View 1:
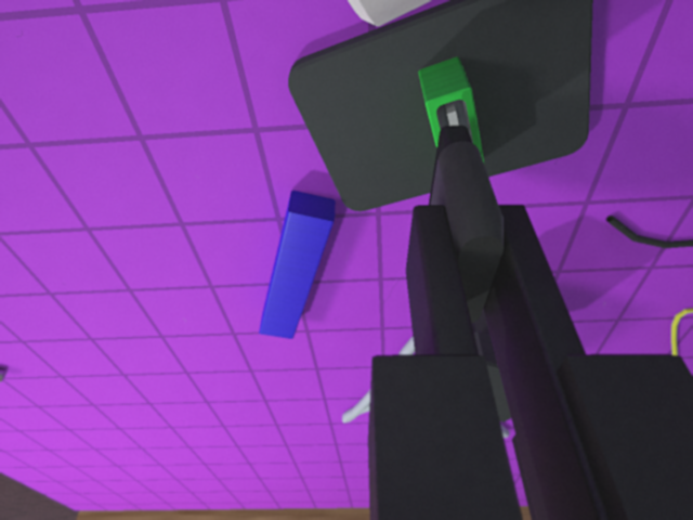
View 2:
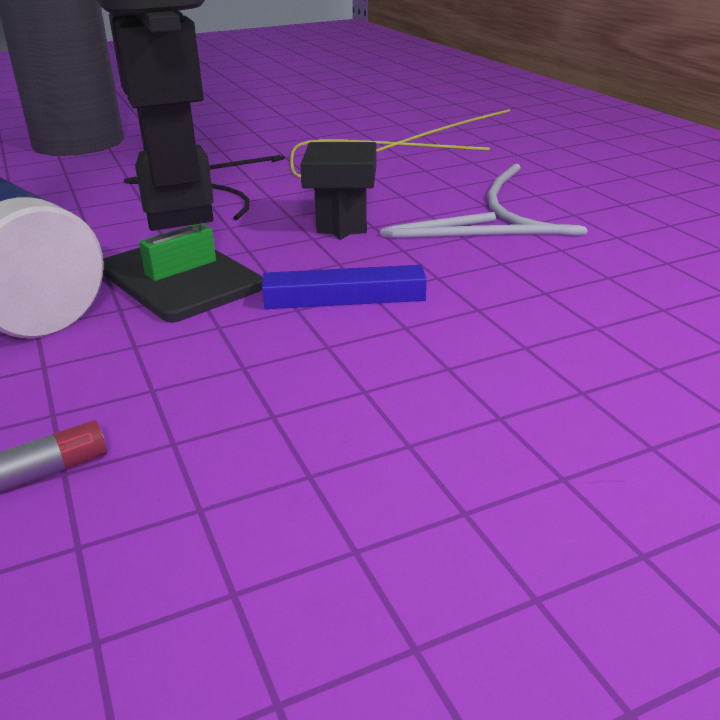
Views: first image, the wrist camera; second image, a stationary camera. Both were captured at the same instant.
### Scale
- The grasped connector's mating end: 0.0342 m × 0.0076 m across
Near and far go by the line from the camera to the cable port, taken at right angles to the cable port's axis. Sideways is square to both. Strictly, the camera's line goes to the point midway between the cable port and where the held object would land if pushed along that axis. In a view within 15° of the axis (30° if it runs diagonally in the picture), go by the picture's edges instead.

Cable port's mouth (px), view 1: [460, 154]
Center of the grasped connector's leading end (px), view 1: [445, 178]
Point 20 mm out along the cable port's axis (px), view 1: [473, 197]
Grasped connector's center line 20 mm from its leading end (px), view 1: [456, 225]
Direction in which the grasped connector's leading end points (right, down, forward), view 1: [0.01, -0.73, 0.68]
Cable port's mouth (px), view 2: [175, 234]
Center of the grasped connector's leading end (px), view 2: [181, 224]
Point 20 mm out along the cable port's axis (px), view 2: [170, 199]
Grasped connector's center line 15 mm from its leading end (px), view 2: [177, 197]
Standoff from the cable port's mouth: 7.4 mm
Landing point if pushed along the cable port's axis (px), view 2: [183, 236]
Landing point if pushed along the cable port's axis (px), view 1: [441, 163]
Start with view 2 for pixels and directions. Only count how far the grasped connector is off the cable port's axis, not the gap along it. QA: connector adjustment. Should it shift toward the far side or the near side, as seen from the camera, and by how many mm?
Far side, 4.8 mm
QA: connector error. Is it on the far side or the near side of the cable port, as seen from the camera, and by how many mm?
Near side, 4.8 mm
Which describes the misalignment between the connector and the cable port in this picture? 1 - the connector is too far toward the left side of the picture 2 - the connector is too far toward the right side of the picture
2
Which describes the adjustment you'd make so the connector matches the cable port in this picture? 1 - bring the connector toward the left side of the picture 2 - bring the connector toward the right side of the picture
1
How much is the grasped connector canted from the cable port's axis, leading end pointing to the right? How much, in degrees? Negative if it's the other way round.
0
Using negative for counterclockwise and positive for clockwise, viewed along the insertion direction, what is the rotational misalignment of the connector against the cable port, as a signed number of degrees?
+19°
